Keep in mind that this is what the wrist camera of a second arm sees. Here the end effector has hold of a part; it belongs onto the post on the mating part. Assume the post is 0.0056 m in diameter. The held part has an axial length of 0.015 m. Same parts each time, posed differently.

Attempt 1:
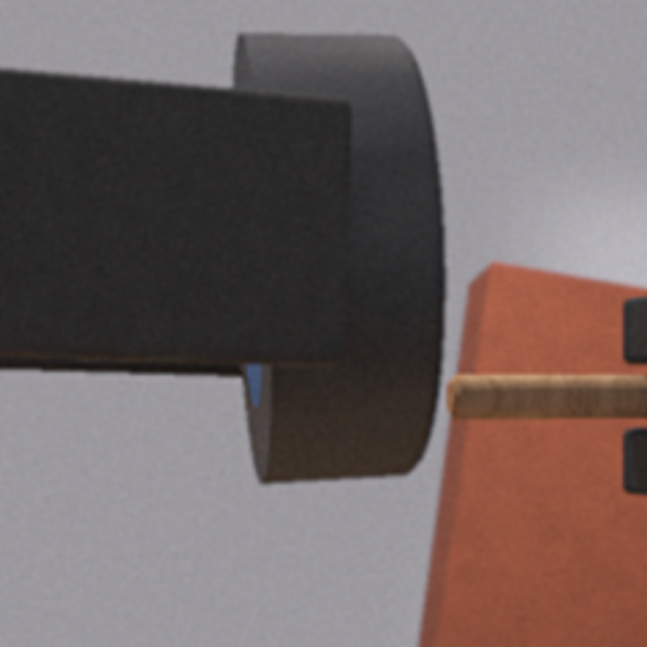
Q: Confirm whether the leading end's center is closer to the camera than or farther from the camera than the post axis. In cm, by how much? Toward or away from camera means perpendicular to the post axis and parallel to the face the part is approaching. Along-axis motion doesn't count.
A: closer, 2.28 cm

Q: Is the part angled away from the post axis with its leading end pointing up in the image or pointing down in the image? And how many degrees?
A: up, 2°

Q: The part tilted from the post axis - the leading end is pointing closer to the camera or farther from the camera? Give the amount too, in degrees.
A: closer, 1°

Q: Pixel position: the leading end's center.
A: [399, 262]

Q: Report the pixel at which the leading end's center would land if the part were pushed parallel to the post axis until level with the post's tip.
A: [503, 263]

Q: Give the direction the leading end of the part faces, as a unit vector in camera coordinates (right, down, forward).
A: [0.98, -0.06, 0.21]

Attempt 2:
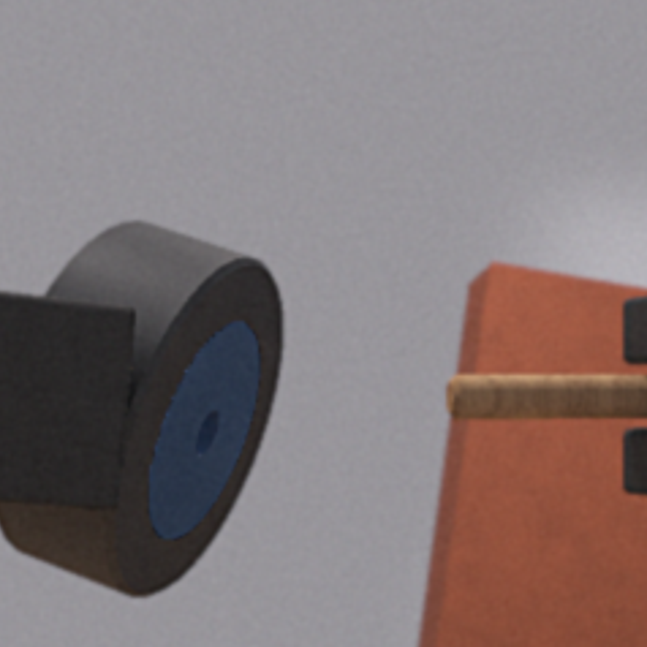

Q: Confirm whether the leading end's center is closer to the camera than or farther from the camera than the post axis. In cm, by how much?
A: farther, 0.61 cm

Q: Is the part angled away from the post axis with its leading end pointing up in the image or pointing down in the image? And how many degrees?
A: down, 19°

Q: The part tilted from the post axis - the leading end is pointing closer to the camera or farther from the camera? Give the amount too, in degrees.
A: closer, 26°

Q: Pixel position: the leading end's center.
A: [207, 432]

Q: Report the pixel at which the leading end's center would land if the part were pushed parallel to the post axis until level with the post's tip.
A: [437, 429]

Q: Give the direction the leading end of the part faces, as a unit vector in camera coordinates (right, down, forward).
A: [0.92, 0.33, -0.19]

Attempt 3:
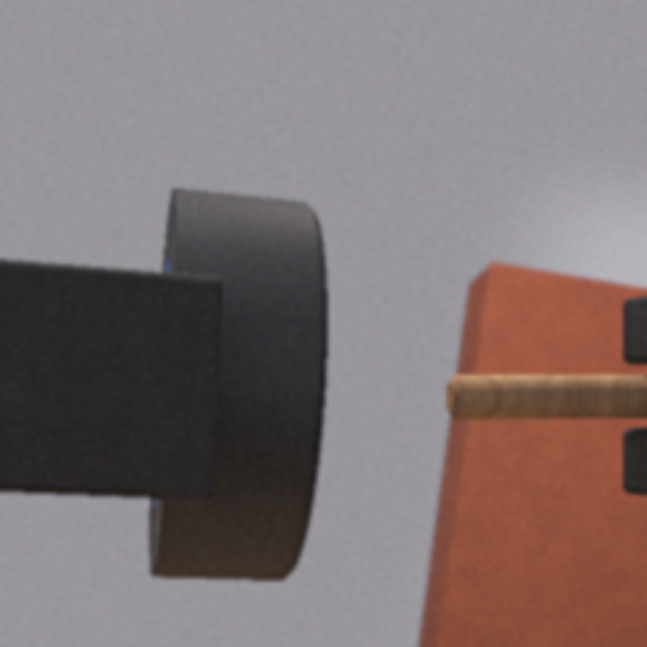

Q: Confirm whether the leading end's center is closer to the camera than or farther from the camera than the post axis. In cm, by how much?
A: closer, 0.34 cm

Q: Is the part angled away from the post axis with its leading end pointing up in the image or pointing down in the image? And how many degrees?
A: down, 4°

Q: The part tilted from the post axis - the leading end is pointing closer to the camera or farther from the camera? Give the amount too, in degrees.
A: farther, 1°

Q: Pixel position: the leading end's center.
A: [295, 393]

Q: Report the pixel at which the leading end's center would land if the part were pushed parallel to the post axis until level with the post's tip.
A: [456, 392]

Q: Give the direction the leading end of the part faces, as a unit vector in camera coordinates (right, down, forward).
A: [0.97, 0.05, 0.25]

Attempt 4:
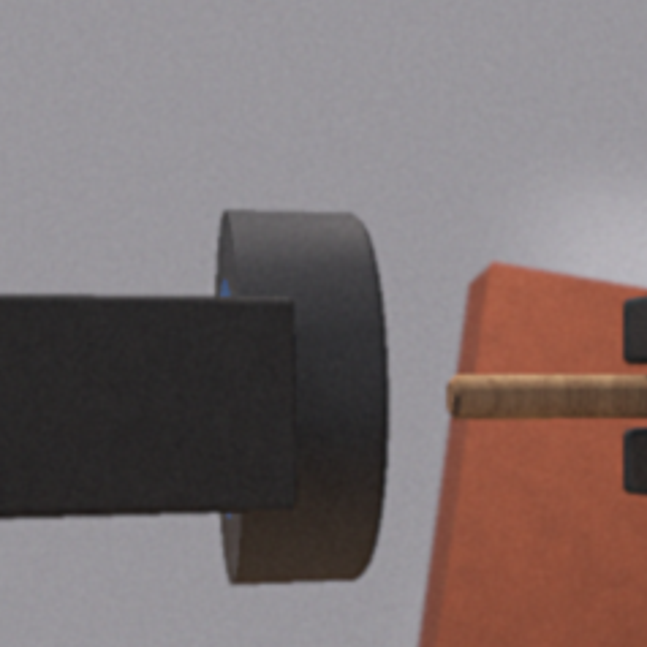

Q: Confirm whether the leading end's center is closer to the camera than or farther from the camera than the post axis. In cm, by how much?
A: 0.00 cm

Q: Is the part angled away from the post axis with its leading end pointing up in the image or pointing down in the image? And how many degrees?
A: 0°

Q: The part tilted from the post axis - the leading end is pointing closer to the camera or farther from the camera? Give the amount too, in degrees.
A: 0°

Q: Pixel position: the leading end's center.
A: [354, 398]

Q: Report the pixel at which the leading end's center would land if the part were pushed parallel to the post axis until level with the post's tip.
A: [449, 397]

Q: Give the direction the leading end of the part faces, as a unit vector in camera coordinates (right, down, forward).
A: [0.97, -0.02, 0.23]

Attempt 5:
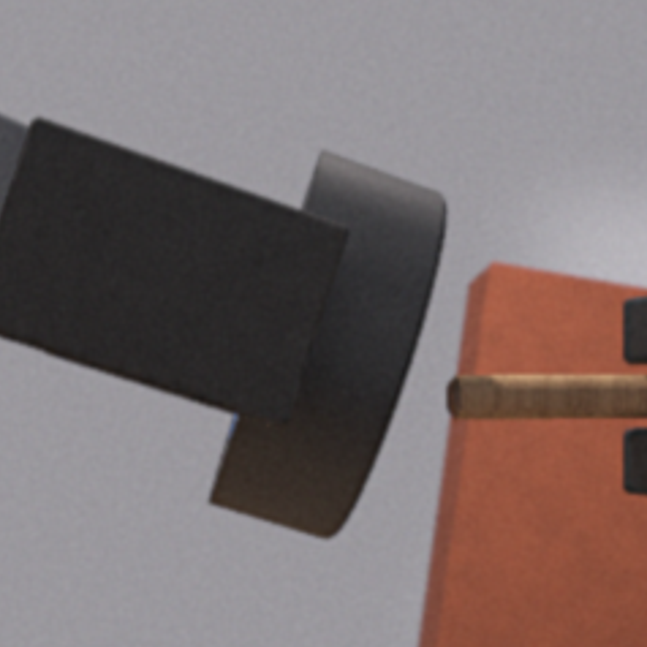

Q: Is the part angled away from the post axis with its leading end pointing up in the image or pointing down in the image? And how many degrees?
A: down, 19°

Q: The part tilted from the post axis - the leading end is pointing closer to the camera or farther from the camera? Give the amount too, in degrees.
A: closer, 4°

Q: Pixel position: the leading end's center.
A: [385, 369]

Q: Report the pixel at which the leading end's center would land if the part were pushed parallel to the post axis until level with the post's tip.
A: [449, 369]

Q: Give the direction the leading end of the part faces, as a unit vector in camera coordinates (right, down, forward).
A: [0.94, 0.30, 0.18]

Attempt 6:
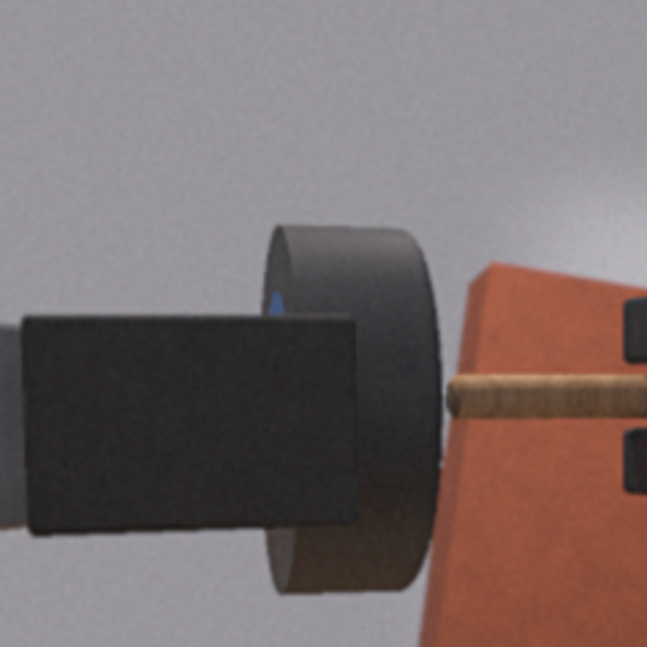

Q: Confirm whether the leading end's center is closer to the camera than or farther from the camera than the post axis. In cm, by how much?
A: farther, 0.03 cm

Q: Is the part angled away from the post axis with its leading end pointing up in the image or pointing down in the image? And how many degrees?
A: down, 1°

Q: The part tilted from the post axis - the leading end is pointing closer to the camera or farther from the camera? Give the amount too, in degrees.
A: 0°

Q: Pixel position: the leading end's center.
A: [402, 411]

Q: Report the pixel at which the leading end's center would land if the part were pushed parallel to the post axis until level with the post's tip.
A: [448, 410]

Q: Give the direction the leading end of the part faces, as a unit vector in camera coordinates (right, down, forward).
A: [0.97, -0.01, 0.23]

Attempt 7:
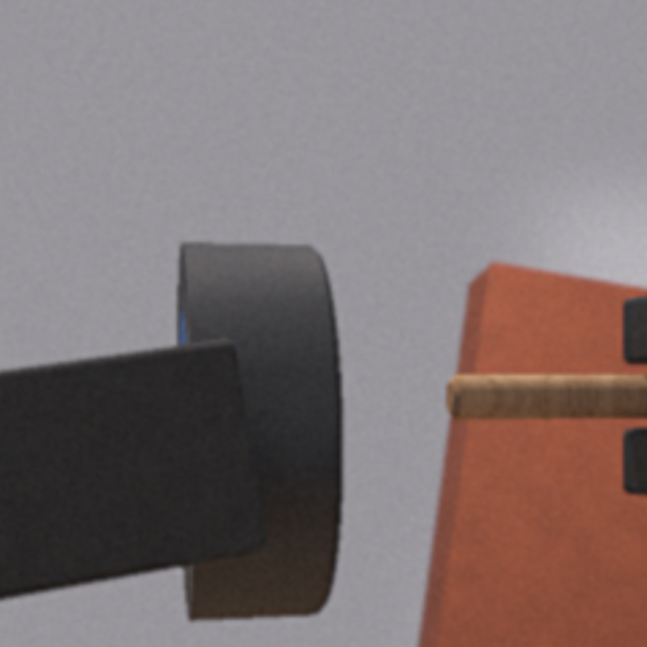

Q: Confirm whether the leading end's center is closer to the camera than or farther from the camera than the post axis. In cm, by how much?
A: closer, 0.05 cm

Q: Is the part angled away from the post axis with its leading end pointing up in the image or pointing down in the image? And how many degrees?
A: 0°

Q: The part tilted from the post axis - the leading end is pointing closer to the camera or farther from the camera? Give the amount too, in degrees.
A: 0°

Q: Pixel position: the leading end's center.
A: [315, 431]

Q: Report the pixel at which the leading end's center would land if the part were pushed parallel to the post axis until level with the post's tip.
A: [450, 429]

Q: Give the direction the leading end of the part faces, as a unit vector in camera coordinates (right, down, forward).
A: [0.97, -0.02, 0.23]

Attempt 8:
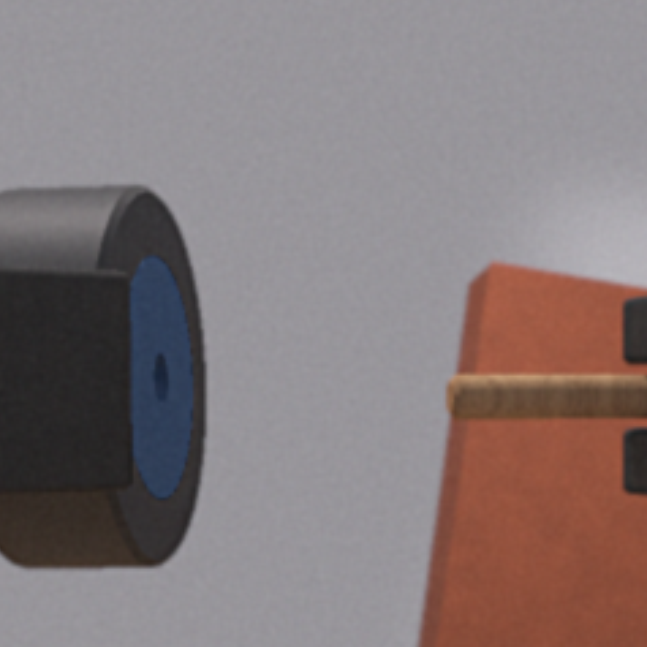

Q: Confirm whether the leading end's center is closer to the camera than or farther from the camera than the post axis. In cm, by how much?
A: closer, 0.06 cm

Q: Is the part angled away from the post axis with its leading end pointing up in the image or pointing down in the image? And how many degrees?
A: up, 1°

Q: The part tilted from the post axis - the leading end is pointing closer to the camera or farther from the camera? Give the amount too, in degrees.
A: closer, 18°

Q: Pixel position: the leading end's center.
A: [161, 378]

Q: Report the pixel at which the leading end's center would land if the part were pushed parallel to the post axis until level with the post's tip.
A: [450, 377]

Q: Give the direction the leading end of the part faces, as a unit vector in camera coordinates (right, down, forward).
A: [1.00, -0.01, -0.08]
